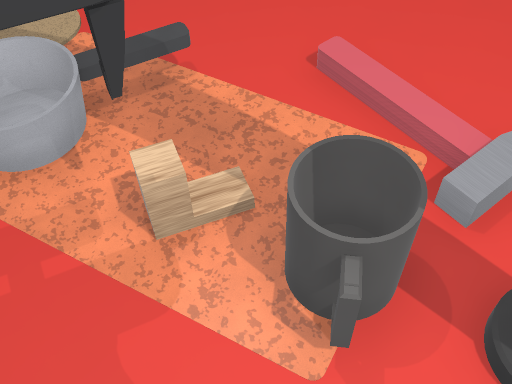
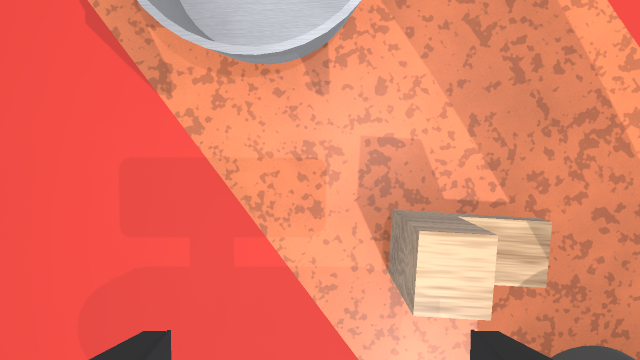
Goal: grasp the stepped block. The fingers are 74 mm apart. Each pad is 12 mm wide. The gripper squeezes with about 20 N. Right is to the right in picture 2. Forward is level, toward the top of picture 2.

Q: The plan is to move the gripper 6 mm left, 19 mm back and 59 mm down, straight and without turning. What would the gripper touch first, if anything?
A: Nothing

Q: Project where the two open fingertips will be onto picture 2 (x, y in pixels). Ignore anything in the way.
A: (209, 331) and (401, 331)

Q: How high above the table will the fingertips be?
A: 78 mm

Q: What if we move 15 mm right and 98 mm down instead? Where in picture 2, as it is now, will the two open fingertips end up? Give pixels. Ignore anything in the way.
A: (274, 258) and (431, 257)

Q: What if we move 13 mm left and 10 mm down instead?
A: (136, 334) and (408, 334)

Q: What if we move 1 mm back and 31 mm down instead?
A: (204, 312) and (437, 312)

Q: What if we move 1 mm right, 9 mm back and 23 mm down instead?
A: (199, 347) and (445, 347)
